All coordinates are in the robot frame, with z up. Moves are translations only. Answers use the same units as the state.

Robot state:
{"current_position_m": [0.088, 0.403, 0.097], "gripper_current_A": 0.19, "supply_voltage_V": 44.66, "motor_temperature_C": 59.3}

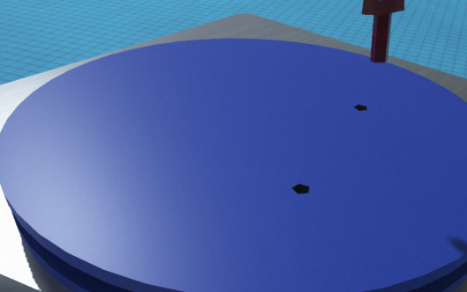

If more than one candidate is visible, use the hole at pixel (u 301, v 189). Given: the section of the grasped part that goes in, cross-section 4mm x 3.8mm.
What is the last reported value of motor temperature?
59.3 C
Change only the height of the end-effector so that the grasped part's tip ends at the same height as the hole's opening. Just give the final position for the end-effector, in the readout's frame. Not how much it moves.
[0.088, 0.403, 0.069]
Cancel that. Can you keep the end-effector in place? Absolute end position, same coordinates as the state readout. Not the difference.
[0.088, 0.403, 0.097]
